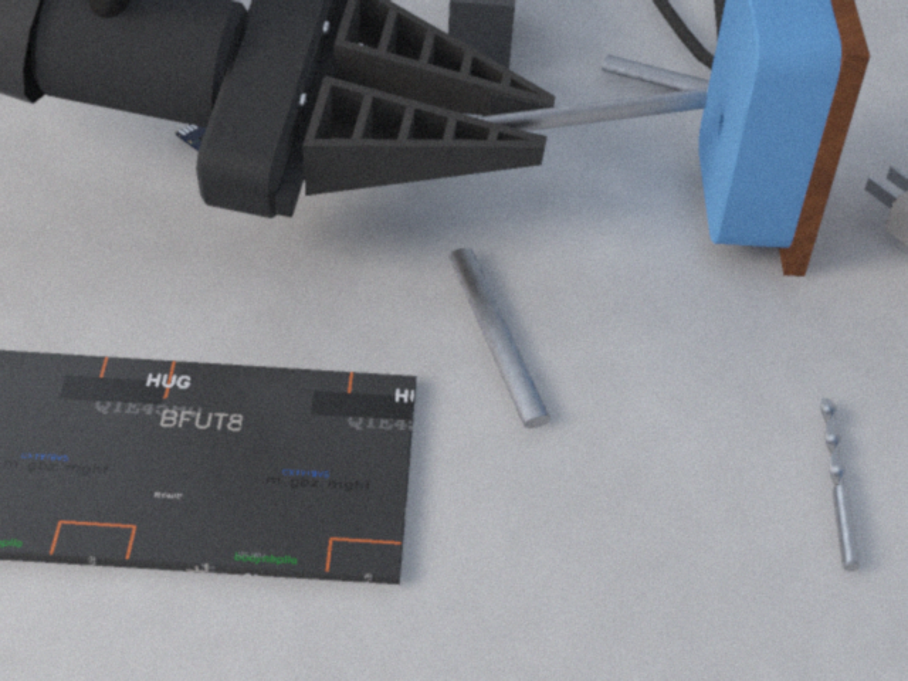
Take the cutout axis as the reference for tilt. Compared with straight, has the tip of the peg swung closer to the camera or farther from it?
farther

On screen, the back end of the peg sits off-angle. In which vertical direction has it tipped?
Down

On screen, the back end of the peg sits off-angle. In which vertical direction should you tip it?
Up

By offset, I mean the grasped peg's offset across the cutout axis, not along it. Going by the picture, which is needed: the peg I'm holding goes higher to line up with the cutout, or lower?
lower

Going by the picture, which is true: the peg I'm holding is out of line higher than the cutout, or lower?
higher
